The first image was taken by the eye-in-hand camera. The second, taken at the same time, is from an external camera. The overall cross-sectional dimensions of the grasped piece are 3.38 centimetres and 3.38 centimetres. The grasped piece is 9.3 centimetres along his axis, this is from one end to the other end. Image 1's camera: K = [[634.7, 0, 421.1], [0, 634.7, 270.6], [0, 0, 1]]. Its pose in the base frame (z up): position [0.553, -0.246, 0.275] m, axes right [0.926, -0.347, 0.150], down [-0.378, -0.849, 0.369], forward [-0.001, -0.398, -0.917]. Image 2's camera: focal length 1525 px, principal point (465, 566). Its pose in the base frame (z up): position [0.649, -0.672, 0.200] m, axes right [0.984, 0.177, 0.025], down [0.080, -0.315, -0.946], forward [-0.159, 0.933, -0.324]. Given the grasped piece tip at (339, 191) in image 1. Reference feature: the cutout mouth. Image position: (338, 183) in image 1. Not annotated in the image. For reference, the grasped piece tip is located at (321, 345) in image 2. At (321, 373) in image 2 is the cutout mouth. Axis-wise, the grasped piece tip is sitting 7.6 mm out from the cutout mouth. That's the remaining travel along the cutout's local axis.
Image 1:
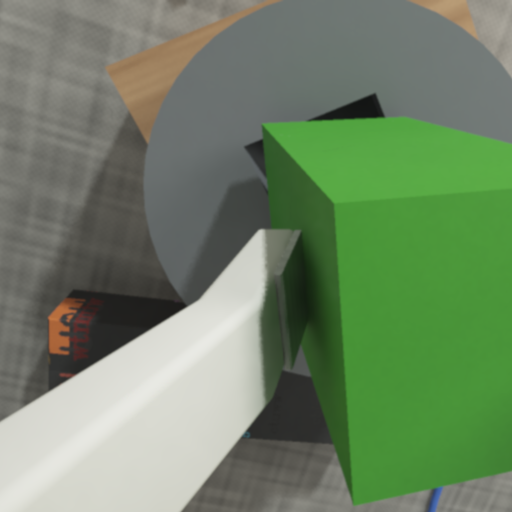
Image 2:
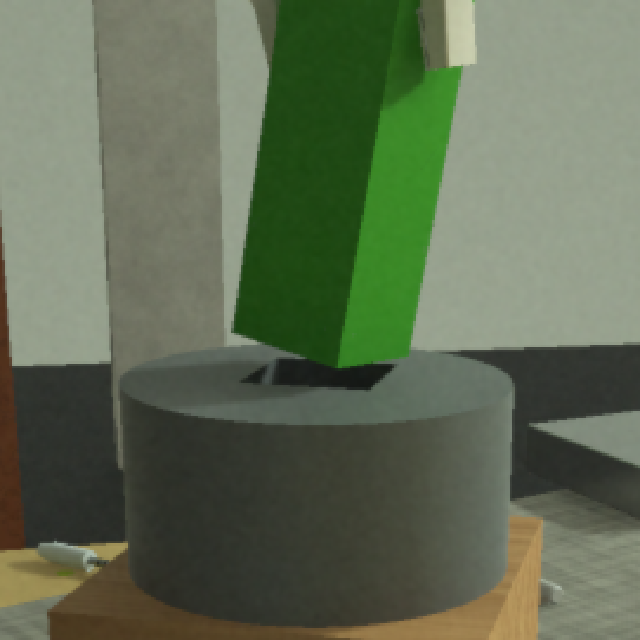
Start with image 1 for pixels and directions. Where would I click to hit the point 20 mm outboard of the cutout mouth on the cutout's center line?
(340, 205)

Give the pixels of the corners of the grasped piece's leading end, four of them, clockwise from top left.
(261, 123), (405, 116), (408, 251), (275, 265)

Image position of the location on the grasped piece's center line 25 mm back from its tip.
(362, 213)

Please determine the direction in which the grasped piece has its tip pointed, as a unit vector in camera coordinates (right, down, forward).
[-0.30, -0.29, 0.91]

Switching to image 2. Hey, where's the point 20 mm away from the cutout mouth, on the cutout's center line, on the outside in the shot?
(320, 297)

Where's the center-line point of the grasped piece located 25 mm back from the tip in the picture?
(337, 251)

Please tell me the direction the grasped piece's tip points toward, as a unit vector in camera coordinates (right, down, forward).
[-0.19, 0.92, 0.34]

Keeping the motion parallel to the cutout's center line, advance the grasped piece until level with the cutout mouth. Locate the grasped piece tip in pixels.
(321, 373)

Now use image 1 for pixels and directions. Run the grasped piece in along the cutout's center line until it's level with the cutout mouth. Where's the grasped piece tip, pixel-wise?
(338, 184)

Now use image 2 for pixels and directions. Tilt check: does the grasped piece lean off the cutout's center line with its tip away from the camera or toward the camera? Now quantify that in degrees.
2° away

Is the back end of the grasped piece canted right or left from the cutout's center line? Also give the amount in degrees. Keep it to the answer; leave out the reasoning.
10° right

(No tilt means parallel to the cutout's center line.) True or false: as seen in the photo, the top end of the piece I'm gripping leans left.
False

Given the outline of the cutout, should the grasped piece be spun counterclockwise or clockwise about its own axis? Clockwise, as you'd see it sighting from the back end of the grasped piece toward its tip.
counterclockwise

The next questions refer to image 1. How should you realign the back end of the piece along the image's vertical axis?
Tilt it down
